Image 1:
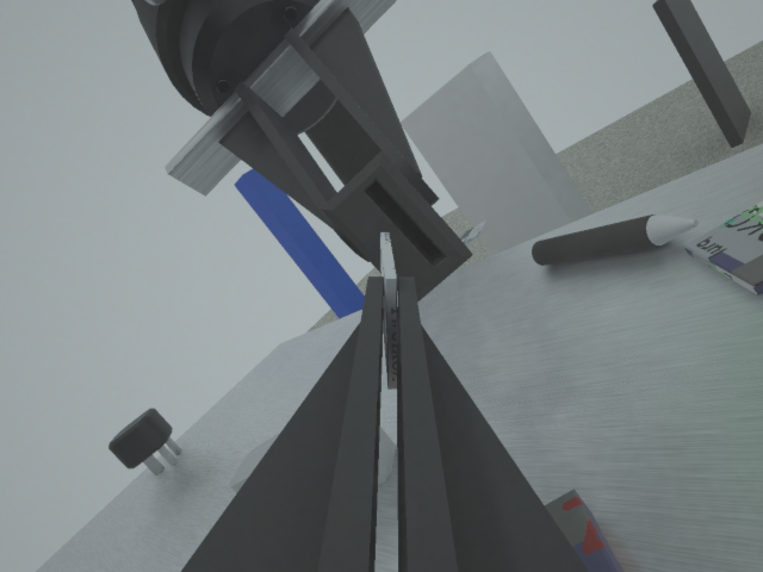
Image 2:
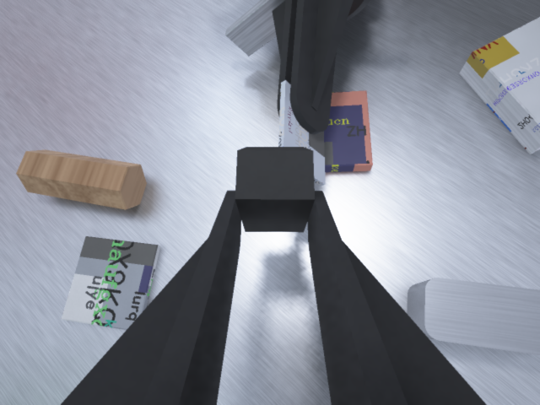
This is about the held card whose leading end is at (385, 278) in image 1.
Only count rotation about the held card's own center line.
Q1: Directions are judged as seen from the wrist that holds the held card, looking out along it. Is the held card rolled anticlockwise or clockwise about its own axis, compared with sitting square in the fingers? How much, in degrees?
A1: anticlockwise, 2°

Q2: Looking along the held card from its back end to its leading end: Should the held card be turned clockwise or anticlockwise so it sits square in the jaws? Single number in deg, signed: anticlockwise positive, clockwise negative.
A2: -2
